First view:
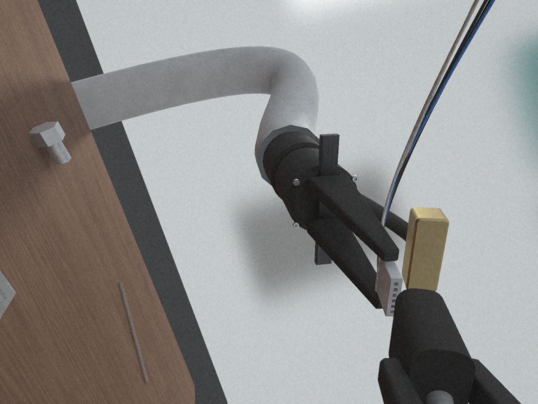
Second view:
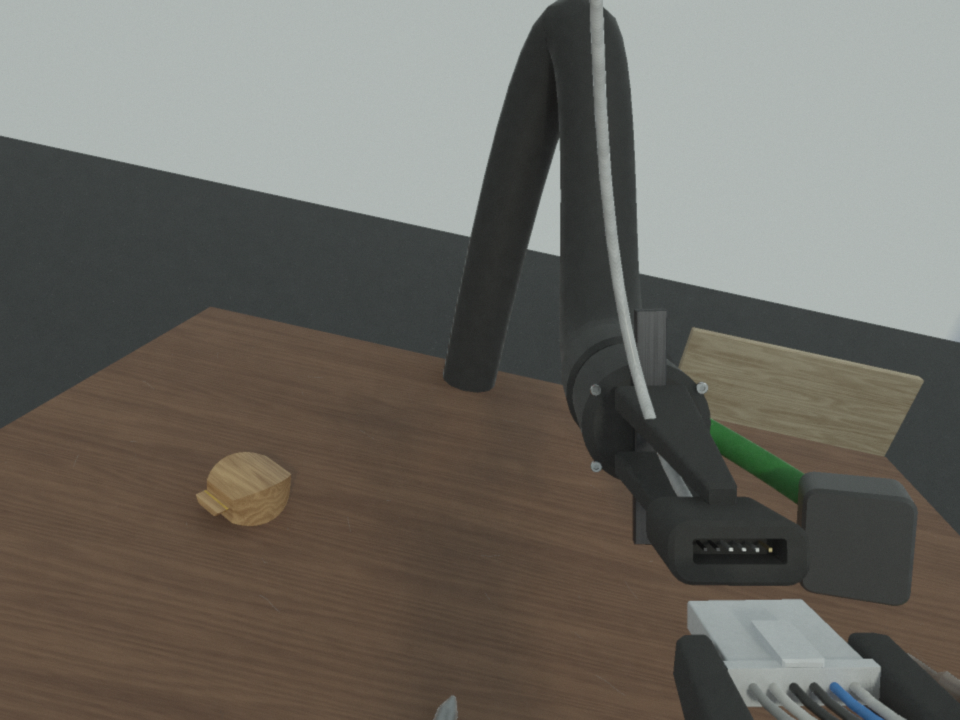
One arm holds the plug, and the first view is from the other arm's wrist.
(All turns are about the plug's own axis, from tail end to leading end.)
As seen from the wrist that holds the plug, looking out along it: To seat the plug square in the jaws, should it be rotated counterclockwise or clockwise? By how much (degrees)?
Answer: 0°
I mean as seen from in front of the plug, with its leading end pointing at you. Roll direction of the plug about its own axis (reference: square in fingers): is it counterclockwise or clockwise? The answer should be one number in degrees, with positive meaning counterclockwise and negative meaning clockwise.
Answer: 0
